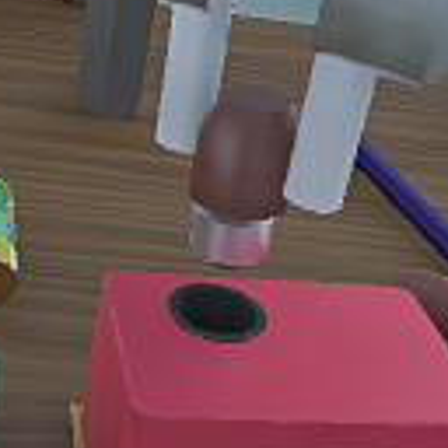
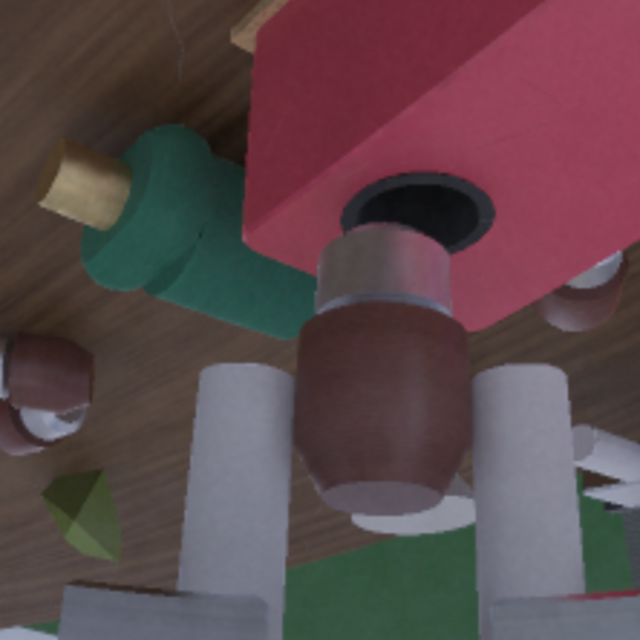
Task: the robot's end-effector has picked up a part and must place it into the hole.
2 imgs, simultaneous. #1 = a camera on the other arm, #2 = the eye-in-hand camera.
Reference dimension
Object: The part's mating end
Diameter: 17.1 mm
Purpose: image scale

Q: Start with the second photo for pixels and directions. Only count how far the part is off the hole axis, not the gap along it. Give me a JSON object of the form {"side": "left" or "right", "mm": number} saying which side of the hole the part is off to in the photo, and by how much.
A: {"side": "left", "mm": 5}

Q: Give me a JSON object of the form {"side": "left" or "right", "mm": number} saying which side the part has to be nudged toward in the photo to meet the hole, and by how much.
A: {"side": "right", "mm": 5}

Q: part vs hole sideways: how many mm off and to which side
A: 5 mm, left

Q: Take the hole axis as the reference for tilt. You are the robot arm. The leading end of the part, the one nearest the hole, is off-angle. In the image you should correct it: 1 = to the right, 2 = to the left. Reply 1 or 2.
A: 2

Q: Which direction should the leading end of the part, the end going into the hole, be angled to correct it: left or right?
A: left

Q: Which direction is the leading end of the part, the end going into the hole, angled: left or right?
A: right

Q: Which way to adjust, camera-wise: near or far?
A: Far.

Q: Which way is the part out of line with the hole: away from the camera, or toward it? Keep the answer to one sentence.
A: It is out of line toward the camera.

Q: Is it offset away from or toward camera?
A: Toward
